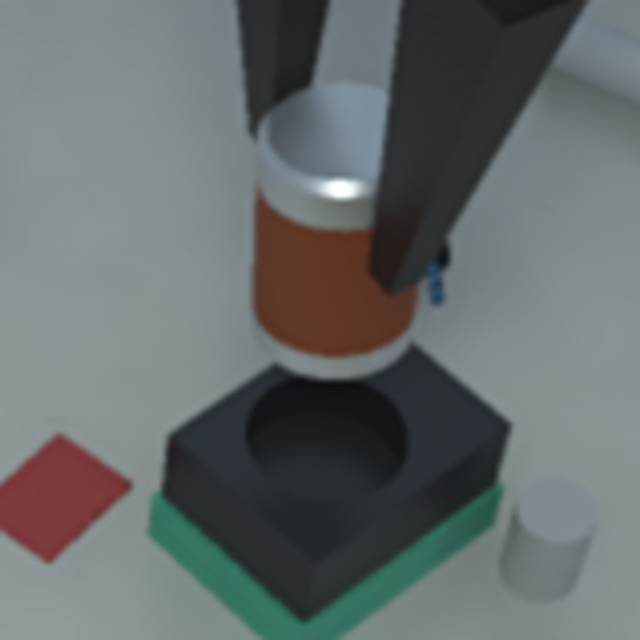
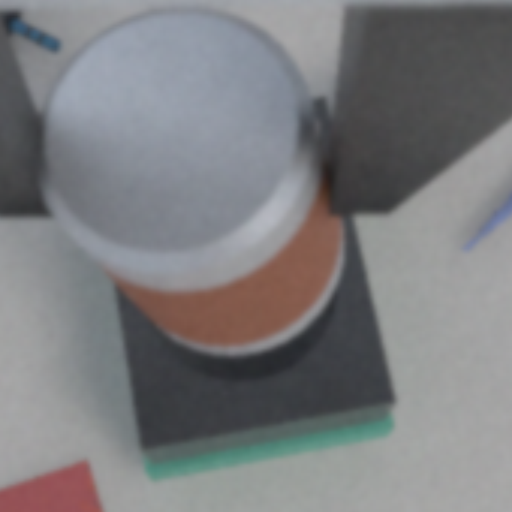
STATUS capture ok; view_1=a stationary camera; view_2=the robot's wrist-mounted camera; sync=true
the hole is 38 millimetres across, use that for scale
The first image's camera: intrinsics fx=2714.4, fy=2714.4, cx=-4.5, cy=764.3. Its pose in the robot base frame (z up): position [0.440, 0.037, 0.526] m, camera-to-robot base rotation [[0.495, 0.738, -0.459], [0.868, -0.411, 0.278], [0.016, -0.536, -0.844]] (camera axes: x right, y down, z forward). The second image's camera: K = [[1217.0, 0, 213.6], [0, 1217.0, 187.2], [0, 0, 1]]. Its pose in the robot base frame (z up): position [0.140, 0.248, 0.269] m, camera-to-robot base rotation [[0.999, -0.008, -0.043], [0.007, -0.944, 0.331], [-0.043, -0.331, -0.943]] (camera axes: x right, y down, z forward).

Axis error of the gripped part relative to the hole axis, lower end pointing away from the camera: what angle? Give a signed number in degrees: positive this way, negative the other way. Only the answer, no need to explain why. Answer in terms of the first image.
-5
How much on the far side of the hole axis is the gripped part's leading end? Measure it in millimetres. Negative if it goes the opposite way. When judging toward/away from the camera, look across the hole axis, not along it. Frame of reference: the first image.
-3
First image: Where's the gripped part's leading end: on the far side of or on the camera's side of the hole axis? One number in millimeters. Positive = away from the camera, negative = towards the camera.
-3
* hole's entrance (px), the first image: [327, 436]
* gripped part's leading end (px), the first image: [332, 328]
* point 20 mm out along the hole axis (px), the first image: [338, 379]
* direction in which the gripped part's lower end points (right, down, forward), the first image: [0.05, 0.62, 0.78]
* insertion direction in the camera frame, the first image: [-0.02, 0.54, 0.84]
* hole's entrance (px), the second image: [239, 284]
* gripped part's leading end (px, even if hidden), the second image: [235, 249]
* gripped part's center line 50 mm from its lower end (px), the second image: [174, 138]
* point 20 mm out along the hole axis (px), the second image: [237, 255]
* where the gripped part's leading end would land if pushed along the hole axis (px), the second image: [241, 307]
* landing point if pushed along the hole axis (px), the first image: [311, 444]
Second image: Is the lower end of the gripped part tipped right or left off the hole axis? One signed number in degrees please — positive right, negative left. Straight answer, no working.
7
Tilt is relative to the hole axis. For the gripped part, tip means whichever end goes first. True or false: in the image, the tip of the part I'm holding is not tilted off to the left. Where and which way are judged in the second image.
True
